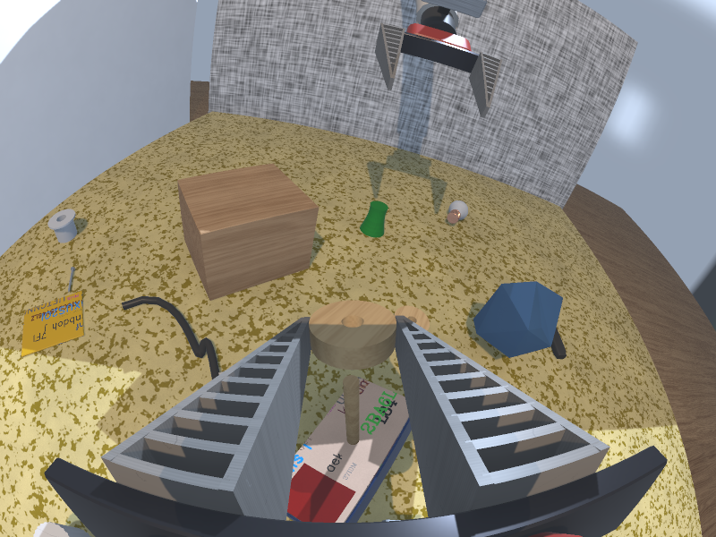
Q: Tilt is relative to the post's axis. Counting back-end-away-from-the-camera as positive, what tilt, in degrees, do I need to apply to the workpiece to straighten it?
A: -10.9 degrees

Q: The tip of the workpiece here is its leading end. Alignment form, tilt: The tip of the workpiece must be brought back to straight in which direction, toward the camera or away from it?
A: The tip must be brought back 10.9° away from the camera.

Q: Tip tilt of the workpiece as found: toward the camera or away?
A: As found, the tip is tilted 10.9° toward the camera.

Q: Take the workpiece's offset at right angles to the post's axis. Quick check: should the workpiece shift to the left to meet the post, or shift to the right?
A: It should shift to the left.

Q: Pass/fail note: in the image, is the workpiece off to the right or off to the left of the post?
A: Off to the right

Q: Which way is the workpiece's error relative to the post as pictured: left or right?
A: Right
